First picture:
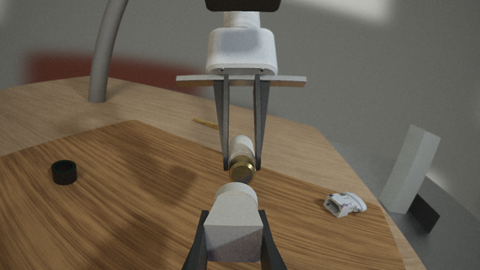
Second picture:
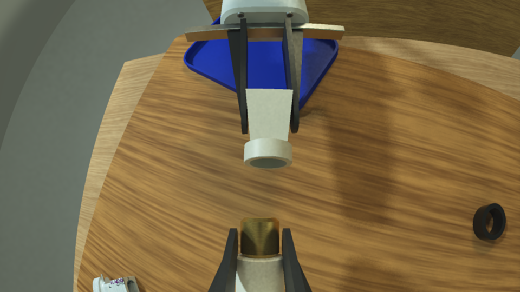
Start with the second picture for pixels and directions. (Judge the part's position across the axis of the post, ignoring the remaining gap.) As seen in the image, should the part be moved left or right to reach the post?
Left
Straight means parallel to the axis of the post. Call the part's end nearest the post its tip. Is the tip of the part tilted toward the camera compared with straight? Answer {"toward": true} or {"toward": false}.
{"toward": true}
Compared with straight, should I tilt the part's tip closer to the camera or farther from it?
Farther from the camera.
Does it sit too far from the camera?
Yes.
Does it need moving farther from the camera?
No.
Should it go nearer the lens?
Yes
